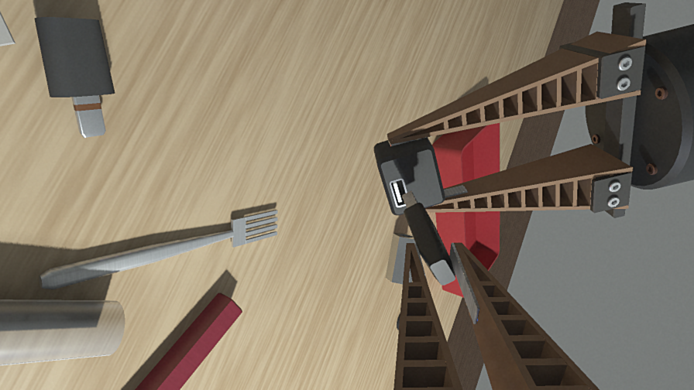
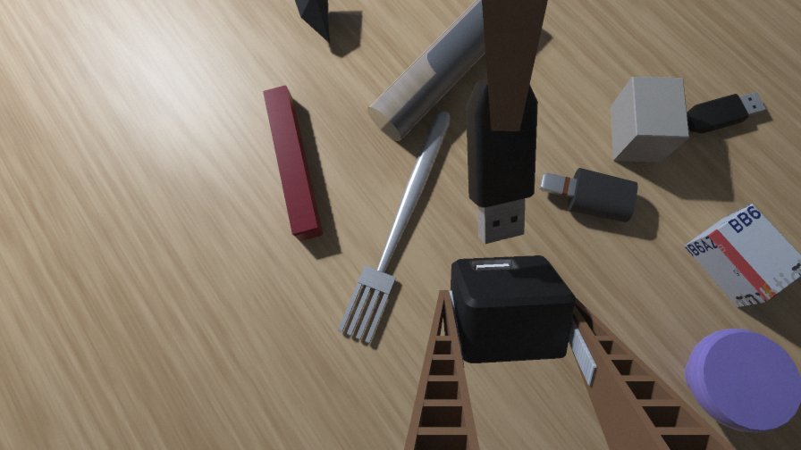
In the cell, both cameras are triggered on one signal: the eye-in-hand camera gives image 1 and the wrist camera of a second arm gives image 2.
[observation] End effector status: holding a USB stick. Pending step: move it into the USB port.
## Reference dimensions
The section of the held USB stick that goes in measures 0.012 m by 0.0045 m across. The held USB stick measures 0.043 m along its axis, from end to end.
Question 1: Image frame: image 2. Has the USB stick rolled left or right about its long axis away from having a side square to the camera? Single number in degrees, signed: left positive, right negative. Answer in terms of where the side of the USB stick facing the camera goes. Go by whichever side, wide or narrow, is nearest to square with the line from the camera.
-27.7
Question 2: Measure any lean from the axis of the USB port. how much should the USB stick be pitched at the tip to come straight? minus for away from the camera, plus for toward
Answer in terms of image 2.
+4.6°
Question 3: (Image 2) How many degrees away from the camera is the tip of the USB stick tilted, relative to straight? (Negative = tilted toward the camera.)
4.6°
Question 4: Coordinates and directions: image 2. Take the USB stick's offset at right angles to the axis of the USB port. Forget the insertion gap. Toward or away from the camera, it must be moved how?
Away from the camera
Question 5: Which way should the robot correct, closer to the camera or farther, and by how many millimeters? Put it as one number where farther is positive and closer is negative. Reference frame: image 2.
+3.6 mm
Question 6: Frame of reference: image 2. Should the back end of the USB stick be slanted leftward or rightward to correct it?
It should be slanted rightward.
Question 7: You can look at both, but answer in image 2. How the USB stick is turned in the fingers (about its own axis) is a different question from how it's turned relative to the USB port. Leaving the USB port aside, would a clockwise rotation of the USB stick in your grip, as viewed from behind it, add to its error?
No
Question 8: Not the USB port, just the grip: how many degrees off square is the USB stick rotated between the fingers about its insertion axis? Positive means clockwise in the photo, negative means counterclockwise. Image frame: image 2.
-29.3°
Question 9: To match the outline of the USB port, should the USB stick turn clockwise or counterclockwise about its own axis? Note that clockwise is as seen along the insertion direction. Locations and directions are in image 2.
Clockwise
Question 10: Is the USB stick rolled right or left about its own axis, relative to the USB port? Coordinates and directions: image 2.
Right
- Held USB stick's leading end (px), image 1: [412, 202]
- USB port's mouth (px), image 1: [399, 193]
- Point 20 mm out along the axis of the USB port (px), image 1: [406, 216]
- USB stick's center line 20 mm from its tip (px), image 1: [424, 231]
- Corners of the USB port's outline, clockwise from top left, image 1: [390, 182], [401, 179], [408, 203], [397, 206]
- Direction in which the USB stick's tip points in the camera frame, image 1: [-0.11, -0.53, 0.84]
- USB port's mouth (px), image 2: [493, 264]
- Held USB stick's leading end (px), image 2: [501, 236]
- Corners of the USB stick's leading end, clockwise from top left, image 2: [478, 237], [516, 227], [524, 234], [485, 244]
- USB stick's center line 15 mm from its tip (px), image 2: [501, 186]
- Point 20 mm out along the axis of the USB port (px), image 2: [499, 201]
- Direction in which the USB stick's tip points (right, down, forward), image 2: [0.10, 0.88, 0.47]
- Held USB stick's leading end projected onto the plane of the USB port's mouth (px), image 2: [498, 271]
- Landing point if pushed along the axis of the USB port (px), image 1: [408, 190]
